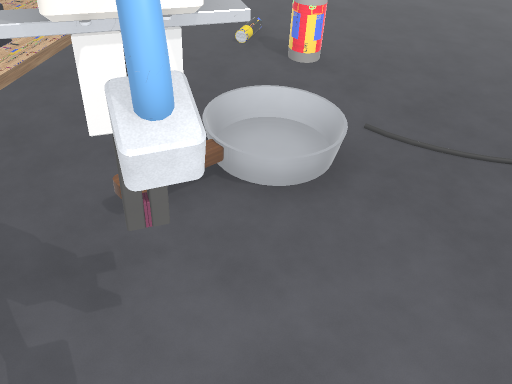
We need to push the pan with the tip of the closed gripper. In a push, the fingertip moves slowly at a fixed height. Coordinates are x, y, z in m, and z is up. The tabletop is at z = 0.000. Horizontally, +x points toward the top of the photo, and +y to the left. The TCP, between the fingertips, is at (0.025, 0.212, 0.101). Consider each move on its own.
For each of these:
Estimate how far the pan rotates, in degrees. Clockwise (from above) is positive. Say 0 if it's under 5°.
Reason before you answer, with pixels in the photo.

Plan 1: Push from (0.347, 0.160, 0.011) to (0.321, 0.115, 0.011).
Center of mass: (268, 141)
Path: (241, 103) to (279, 115)
Looking along the push, its line passes 0.060 m left of the center of mass.
Pushing on the left turns it clockwise.
Answer: 18

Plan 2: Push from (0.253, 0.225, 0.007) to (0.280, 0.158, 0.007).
Center of mass: (268, 141)
Path: (180, 145) to (242, 135)
Looking along the push, its line passes 0.030 m left of the center of mass.
Pushing on the left turns it clockwise.
Answer: 20

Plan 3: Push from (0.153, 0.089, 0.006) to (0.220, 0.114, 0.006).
Center of mass: (268, 141)
Path: (312, 211) to (283, 168)
Looking along the push, its line passes 0.001 m right of the center of mass.
That leaves almost no lever to turn it.
Answer: 0

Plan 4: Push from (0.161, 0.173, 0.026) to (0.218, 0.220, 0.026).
Center of mass: (268, 141)
Path: (223, 184) to (179, 148)
Looking along the push, its line passes 0.097 m left of the center of mass.
Pushing on the left turns it clockwise.
Answer: 20

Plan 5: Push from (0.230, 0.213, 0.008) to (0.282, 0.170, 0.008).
Center of mass: (268, 141)
Path: (188, 157) to (231, 133)
Looking along the push, its line passes 0.045 m left of the center of mass.
Pushing on the left turns it clockwise.
Answer: 28

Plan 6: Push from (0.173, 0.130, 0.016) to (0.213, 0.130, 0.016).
Center of mass: (268, 141)
Path: (269, 187) to (268, 163)
Looking along the push, its line passes 0.001 m left of the center of mass.
That leaves almost no lever to turn it.
Answer: 0
